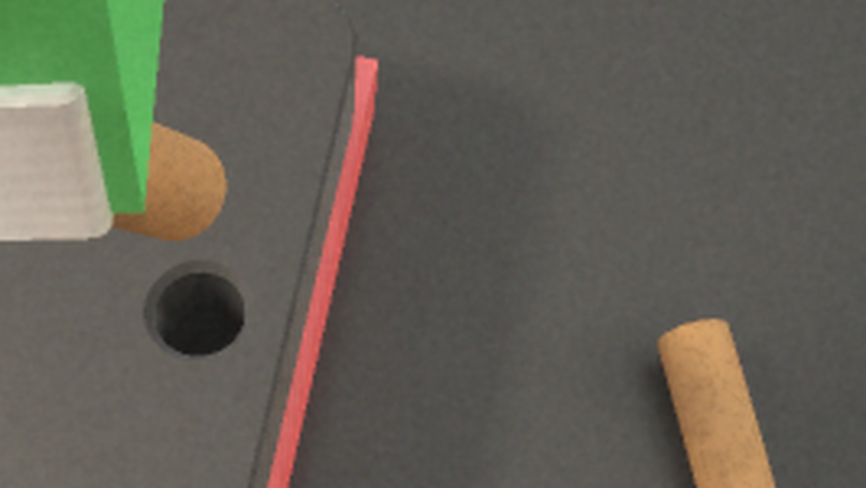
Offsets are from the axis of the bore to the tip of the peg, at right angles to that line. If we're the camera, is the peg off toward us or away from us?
away from us
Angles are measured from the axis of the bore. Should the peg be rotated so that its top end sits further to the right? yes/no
yes
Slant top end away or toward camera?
away
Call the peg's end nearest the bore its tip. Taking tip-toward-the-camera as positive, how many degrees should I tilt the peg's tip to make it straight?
15 degrees
